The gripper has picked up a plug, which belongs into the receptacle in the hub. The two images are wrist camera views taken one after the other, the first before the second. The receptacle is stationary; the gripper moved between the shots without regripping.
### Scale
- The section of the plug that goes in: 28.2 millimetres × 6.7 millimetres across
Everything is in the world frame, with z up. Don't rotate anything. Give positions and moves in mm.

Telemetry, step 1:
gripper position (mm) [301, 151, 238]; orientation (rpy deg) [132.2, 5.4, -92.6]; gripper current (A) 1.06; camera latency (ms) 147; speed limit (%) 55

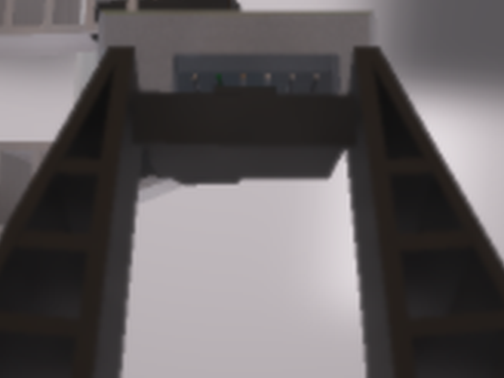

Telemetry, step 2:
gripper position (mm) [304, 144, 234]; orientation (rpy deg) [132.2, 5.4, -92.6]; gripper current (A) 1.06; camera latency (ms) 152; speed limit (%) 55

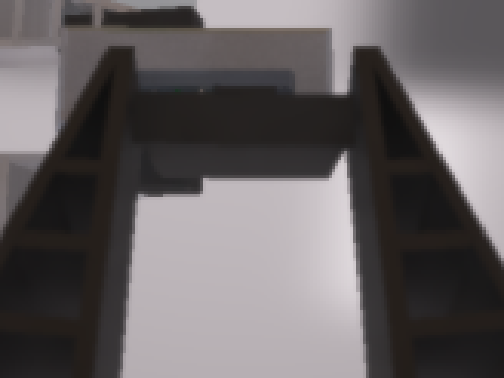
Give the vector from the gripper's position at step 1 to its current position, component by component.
[3, -7, -4]
